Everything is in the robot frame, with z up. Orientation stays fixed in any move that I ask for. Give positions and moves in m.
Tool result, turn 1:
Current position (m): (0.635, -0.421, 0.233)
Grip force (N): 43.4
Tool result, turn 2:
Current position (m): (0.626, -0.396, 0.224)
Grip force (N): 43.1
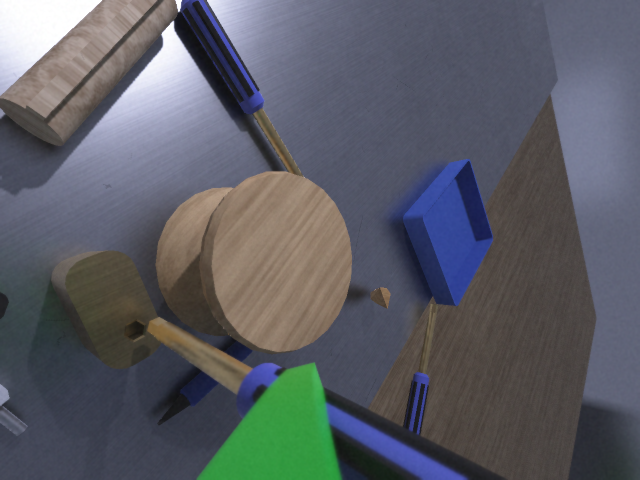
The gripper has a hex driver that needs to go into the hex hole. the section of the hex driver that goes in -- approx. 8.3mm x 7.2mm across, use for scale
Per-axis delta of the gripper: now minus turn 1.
(-0.009, 0.025, -0.009)
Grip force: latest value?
43.1 N
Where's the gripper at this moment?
(0.626, -0.396, 0.224)
